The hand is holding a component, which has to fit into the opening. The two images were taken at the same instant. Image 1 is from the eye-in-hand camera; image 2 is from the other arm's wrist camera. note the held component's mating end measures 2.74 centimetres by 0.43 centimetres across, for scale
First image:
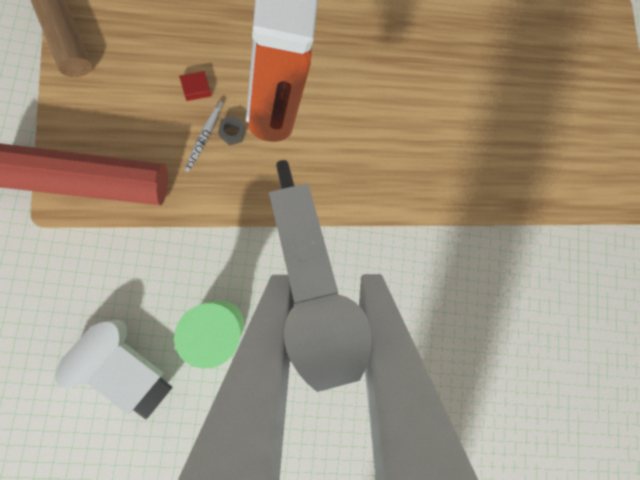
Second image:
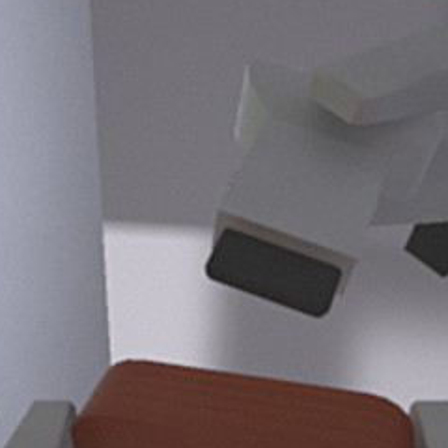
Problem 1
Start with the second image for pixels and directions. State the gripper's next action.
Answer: Tilt the component's rear end 15.5° away from the camera, pivoting on its tip. Twist it 13.4° clockwise, as seen from its rear end. Move the component 2 mm right and 3 mm away from the camera. Then push it straight in.
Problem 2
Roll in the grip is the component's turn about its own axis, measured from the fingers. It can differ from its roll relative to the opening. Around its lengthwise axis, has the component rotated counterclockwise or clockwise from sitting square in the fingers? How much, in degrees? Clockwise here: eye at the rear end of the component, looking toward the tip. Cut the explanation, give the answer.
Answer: Clockwise, 0.5°
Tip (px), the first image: (285, 180)
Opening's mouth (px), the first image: (279, 107)
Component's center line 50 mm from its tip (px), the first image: (319, 317)
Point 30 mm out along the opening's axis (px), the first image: (275, 178)
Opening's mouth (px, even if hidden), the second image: (236, 400)
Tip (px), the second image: (264, 292)
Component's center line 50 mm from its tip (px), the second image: (325, 150)
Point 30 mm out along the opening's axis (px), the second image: (271, 307)
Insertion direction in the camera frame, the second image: [-0.23, 0.57, -0.79]
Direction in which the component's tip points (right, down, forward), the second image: [-0.32, 0.74, -0.60]
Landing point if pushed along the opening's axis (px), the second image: (229, 382)
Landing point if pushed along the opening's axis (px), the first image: (289, 111)
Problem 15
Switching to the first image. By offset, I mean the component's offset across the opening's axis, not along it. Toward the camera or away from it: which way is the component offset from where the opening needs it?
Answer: Away
